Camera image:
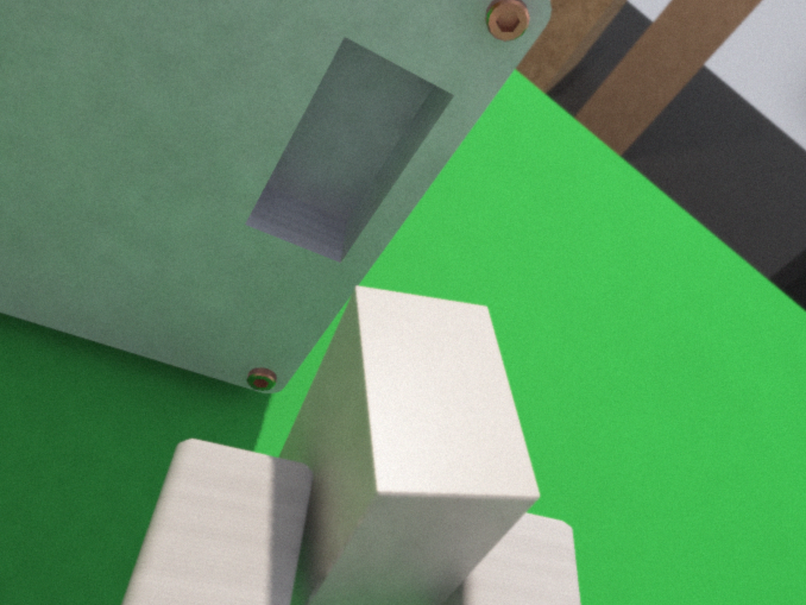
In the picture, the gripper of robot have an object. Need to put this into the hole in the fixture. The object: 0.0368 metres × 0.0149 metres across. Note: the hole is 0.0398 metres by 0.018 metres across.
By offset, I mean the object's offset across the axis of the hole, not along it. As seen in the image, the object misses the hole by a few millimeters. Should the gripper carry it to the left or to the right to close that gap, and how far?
To the left, 7.4 mm

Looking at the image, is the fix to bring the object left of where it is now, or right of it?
The fix is to bring it left.

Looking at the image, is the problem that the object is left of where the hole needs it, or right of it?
It's right of it.

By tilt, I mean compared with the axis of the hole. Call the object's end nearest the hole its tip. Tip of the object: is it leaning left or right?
Left.

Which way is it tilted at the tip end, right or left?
left

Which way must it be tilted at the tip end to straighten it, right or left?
right

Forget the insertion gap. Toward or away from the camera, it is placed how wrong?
Too far away from the camera

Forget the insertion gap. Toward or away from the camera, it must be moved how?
Toward the camera

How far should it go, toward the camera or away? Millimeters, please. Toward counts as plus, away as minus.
+2.5 mm

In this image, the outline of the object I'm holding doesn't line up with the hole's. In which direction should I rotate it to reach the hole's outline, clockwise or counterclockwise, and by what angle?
Clockwise, 8.2°.

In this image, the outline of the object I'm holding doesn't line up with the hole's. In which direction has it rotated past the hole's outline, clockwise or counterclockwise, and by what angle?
Counterclockwise, 8.2°.
